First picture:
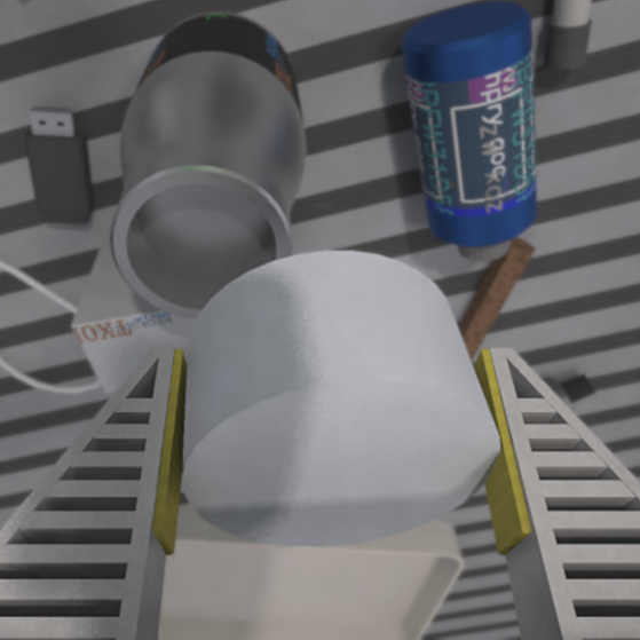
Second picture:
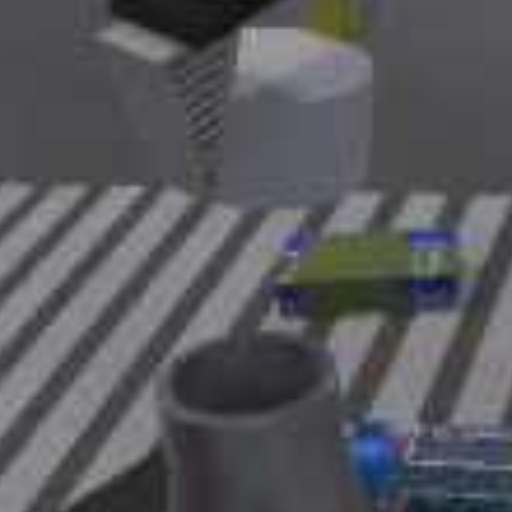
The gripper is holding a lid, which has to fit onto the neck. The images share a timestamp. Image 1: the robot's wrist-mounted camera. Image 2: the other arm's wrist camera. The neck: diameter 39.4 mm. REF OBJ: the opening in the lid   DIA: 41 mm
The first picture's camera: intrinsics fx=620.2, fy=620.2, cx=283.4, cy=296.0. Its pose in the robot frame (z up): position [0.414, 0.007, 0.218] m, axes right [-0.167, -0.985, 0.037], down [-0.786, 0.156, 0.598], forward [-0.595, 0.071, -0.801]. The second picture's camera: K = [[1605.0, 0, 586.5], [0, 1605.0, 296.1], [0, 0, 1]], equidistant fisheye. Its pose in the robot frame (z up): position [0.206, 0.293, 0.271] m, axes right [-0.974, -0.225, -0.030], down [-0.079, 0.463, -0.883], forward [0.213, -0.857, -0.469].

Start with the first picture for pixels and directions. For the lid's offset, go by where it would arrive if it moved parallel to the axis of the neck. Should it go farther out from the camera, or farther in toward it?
Farther out from the camera, 5 mm.
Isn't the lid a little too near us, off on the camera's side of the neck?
Yes
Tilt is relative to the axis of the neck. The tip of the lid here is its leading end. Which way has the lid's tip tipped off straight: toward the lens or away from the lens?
Toward the lens, by 8°.
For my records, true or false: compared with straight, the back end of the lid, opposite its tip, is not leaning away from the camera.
False
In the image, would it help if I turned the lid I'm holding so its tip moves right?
Yes
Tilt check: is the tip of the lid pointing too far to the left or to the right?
left
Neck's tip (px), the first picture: (202, 251)
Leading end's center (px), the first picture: (321, 350)
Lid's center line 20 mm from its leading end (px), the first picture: (338, 457)
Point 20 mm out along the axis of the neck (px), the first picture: (194, 307)
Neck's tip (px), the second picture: (245, 374)
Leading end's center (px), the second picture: (264, 165)
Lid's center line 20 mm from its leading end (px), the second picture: (267, 77)
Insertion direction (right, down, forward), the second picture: [0.03, 0.88, 0.47]
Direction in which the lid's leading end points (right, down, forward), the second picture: [-0.11, 0.87, 0.48]
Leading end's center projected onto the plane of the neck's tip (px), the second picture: (285, 322)
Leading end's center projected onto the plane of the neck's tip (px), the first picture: (306, 232)
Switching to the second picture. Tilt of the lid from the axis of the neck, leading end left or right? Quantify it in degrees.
Left, 8 deg
